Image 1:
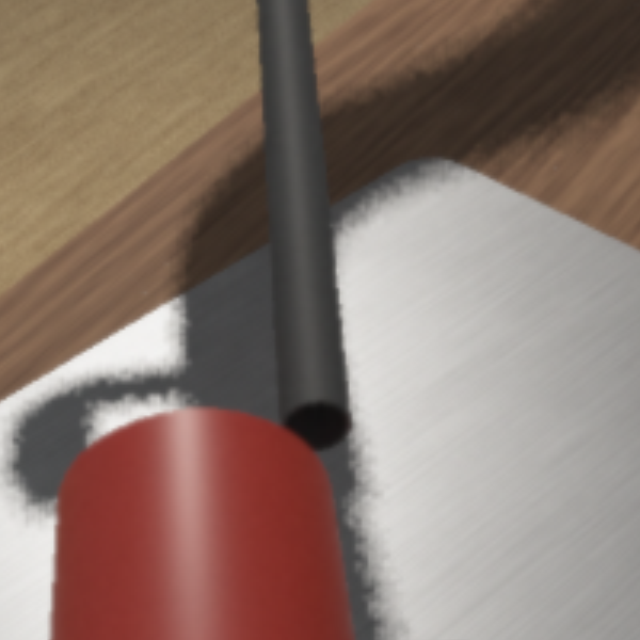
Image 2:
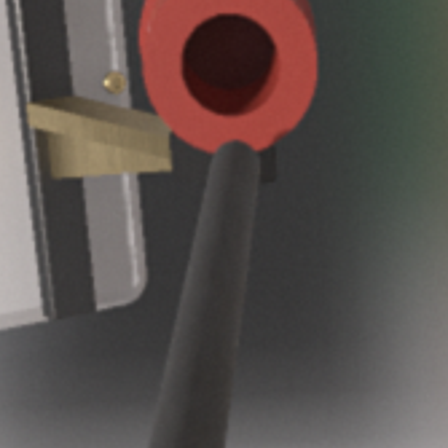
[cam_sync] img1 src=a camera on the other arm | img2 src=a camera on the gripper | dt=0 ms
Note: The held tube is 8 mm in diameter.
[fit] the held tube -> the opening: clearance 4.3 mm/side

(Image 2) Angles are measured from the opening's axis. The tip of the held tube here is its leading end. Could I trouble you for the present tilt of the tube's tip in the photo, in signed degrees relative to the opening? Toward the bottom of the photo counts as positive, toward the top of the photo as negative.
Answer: -2.5°
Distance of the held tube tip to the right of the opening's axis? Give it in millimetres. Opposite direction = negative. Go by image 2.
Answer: 0.4
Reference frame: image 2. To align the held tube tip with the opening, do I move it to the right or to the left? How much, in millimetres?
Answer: left, 0.4 mm
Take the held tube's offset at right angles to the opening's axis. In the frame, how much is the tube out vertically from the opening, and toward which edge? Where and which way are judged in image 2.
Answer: 14.0 mm, toward the bottom edge
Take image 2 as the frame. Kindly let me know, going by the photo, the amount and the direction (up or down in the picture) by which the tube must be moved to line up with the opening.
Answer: Up, 14.0 mm
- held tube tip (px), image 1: x=315, y=426
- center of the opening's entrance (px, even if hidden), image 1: x=194, y=513
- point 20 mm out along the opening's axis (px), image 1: x=188, y=387
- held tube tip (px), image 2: x=236, y=164
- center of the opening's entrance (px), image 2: x=230, y=65
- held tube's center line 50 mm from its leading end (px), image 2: x=221, y=246
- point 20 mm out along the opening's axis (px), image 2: x=231, y=83
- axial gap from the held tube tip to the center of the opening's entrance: 11.9 mm
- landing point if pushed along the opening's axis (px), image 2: x=235, y=151
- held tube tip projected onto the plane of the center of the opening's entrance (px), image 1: x=327, y=505
